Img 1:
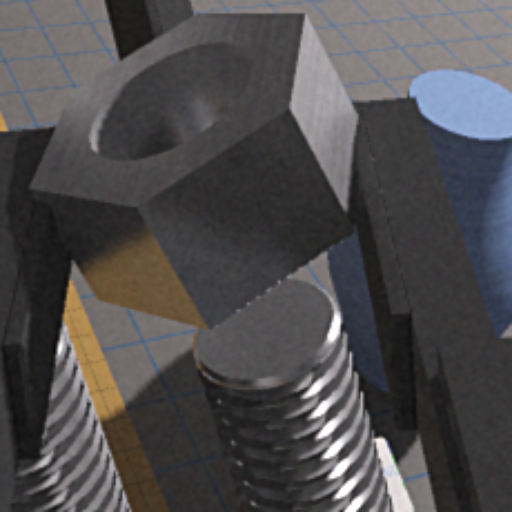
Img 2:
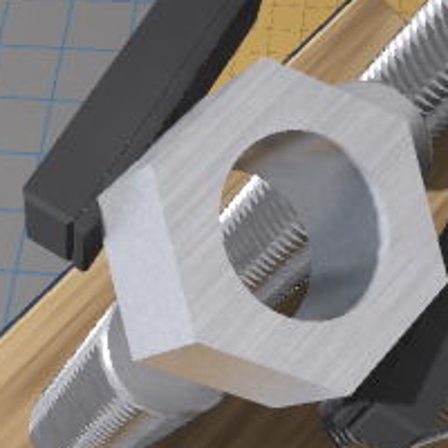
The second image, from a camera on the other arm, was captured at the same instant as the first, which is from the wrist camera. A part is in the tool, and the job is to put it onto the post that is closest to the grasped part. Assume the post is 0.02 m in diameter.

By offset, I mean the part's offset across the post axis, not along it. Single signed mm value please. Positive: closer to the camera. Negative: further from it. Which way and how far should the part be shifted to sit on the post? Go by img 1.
-6.3

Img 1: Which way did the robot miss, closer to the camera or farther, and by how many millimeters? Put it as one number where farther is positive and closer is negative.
-6.3 mm

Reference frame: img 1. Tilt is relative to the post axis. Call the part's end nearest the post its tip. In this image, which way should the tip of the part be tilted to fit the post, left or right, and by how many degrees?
Left, 11 degrees

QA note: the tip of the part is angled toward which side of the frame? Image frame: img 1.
Right
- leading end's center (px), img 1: [234, 212]
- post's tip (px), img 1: [264, 326]
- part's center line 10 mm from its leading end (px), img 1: [197, 146]
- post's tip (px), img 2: [174, 343]
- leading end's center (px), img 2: [234, 255]
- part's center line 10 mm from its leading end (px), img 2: [275, 238]
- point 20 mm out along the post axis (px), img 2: [215, 306]
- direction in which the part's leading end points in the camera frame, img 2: [-0.42, 0.12, 0.90]
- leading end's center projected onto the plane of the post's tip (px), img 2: [190, 300]
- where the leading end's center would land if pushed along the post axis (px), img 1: [278, 358]

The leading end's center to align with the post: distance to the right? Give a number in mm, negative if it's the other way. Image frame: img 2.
-2.0
